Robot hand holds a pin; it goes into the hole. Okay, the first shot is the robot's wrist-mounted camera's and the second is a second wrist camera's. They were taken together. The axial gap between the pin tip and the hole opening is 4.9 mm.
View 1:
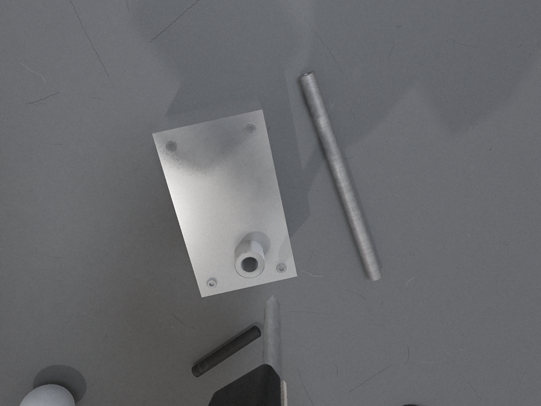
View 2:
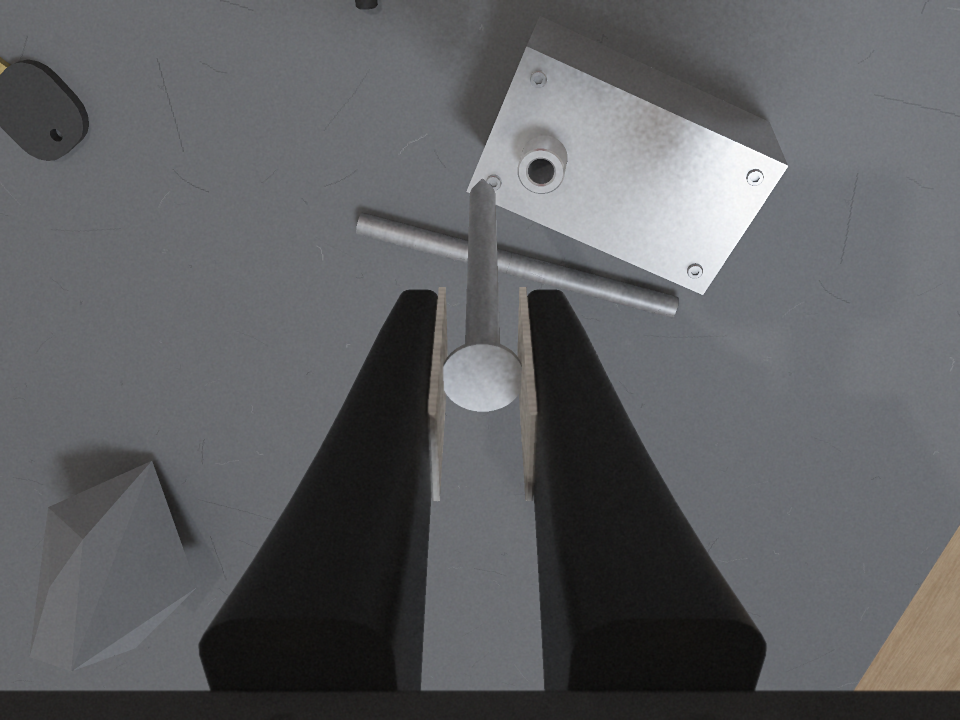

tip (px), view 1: [272, 296]
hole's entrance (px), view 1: [249, 265]
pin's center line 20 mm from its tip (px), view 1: [272, 322]
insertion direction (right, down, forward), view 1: [-0.08, -0.36, 0.93]
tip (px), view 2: [482, 180]
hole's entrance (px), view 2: [540, 172]
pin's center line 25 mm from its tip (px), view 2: [482, 226]
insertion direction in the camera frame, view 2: [0.15, -0.56, 0.82]
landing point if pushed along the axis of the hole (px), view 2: [485, 172]
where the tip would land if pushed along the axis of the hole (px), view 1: [271, 289]
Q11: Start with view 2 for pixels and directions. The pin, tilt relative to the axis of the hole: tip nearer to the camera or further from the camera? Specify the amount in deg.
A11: 2° further
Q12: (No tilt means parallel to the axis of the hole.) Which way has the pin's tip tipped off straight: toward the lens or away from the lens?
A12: Away from the lens, by 2°.
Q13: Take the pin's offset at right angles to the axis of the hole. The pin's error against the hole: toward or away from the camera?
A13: Away
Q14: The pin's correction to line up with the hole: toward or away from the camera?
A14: Toward
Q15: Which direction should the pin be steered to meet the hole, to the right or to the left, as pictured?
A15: It should be steered to the right.
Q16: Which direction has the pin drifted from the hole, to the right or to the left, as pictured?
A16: It has drifted to the left.
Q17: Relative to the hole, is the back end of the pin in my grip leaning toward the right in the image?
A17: Yes
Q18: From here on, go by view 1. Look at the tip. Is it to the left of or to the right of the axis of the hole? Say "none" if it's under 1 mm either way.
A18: right
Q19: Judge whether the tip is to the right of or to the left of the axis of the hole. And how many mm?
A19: 6.9 mm right
